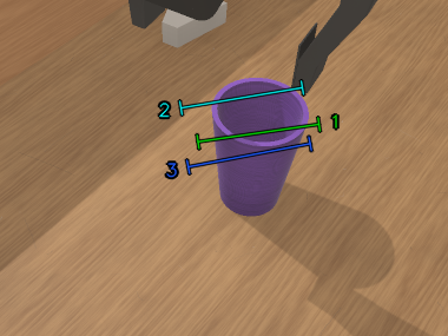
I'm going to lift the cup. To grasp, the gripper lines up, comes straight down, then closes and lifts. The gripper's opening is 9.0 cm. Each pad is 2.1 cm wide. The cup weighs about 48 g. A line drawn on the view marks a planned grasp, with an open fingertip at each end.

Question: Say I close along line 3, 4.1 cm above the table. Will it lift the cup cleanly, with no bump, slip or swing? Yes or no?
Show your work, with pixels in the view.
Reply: Open fingertips: (188, 166) and (310, 143)
Way in: clear.
The fingers overlap it by 4.5 cm from their tips.
Width at the pads: 5.8 cm
Once gripped, the pads press on it about 5° from head-on.
Weight: about 48 g
Center of mass: (254, 155), 0.2 cm horizontally from the middle of where it's gripped
The pads can hold that.
Answer: Yes
